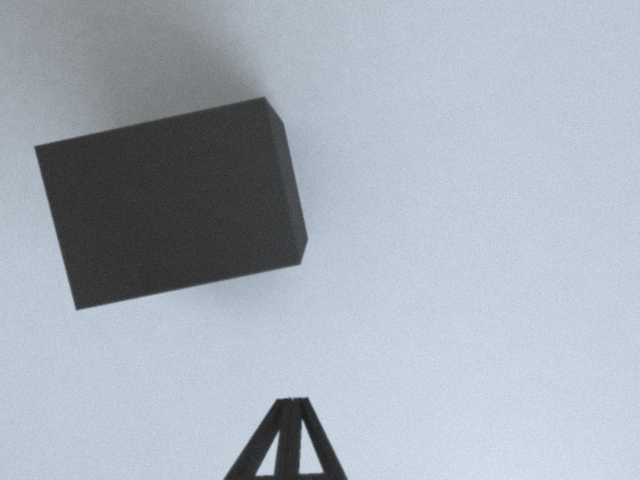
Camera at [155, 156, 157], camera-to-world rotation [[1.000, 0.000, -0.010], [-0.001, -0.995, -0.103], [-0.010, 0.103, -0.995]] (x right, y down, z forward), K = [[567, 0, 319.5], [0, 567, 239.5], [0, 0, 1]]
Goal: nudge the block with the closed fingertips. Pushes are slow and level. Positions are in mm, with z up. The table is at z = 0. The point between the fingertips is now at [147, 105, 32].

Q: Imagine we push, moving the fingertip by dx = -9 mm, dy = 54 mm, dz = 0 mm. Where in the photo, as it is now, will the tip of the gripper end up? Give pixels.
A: [251, 167]

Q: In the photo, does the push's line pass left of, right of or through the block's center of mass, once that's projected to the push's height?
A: Right of it

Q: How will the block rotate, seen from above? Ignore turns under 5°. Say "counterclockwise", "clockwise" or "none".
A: counterclockwise
